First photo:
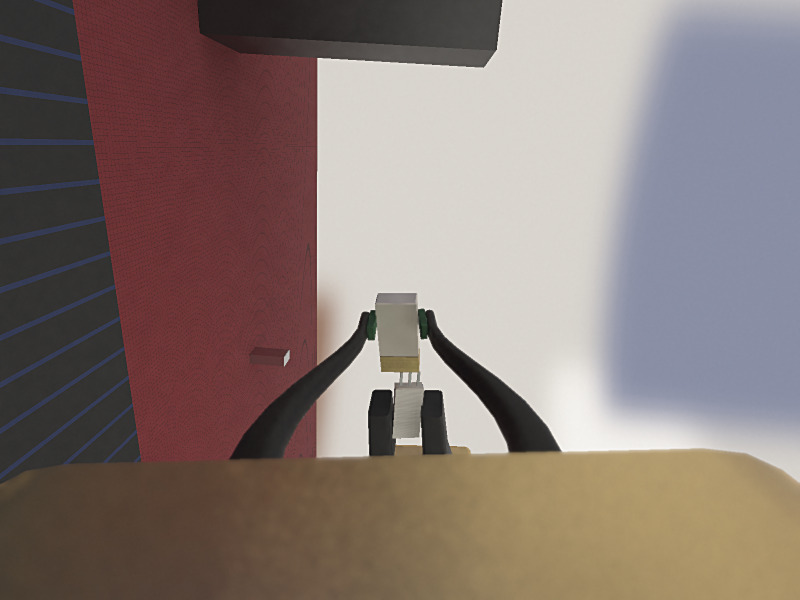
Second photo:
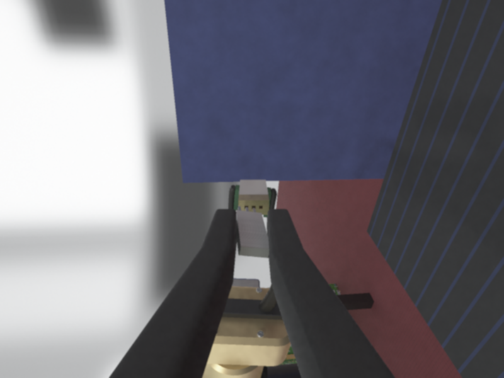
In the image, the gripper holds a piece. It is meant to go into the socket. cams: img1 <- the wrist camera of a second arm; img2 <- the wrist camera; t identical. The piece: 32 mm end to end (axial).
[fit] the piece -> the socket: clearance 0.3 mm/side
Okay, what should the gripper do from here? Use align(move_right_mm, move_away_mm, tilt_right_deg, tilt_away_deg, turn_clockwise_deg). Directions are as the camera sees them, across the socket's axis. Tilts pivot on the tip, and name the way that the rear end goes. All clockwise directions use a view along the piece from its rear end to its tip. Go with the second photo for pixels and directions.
align(3.4, 1.7, -6, -7, -12)
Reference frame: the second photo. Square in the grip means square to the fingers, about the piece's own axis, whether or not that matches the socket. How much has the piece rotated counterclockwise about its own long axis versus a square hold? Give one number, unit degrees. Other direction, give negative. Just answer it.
-12
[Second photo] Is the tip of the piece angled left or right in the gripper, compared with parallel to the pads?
left
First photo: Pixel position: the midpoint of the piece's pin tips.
(410, 371)
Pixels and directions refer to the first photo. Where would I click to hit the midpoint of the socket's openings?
(400, 365)
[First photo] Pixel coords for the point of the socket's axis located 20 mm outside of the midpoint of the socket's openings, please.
(403, 403)
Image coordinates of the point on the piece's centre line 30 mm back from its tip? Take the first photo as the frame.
(405, 430)
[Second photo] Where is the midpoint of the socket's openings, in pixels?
(253, 207)
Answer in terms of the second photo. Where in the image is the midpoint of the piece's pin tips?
(246, 208)
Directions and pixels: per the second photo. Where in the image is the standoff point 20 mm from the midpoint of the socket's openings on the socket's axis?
(254, 226)
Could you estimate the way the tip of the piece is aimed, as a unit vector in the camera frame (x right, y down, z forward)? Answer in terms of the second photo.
[-0.11, -0.45, 0.89]
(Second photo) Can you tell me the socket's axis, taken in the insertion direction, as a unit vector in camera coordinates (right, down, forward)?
[-0.01, -0.35, 0.94]
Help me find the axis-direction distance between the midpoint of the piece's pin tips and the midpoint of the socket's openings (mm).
4 mm
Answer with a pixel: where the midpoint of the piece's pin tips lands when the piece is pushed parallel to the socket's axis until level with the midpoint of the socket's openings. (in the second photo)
(246, 204)
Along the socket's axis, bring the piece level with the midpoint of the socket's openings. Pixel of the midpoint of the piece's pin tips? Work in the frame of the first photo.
(409, 363)
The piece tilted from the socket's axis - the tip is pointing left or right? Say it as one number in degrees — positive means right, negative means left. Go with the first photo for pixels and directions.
7
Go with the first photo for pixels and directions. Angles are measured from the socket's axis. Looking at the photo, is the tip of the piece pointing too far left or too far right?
It's pointing too far right.
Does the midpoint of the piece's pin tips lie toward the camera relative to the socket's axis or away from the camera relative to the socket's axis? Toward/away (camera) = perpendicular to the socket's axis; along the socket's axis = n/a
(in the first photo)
away
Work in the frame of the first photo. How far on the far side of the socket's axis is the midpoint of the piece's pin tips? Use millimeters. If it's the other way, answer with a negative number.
1
